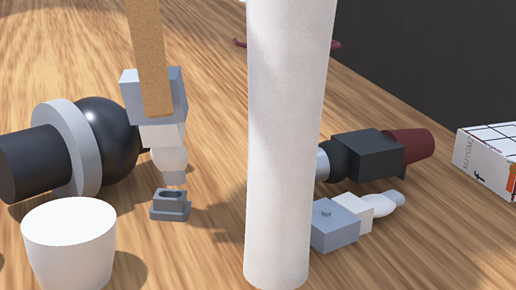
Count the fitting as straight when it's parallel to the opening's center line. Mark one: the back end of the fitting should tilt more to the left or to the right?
right

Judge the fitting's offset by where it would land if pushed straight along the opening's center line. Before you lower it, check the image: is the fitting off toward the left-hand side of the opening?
No

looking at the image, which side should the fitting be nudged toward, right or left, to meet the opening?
left

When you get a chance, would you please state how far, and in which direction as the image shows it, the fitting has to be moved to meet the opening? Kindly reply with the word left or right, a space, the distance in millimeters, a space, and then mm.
left 2.8 mm

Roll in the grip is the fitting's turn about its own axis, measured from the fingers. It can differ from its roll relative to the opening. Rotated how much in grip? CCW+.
-15°

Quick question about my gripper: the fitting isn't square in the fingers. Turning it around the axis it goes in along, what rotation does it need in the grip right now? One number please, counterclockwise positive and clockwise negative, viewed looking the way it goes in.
15°

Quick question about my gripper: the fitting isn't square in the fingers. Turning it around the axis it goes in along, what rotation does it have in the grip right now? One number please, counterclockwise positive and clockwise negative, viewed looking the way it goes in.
-15°

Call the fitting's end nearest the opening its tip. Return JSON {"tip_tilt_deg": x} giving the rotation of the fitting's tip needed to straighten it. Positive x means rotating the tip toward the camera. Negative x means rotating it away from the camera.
{"tip_tilt_deg": 12}

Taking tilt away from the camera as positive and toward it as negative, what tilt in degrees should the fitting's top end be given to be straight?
+12°

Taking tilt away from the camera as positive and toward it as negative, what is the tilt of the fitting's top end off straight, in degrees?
-12°
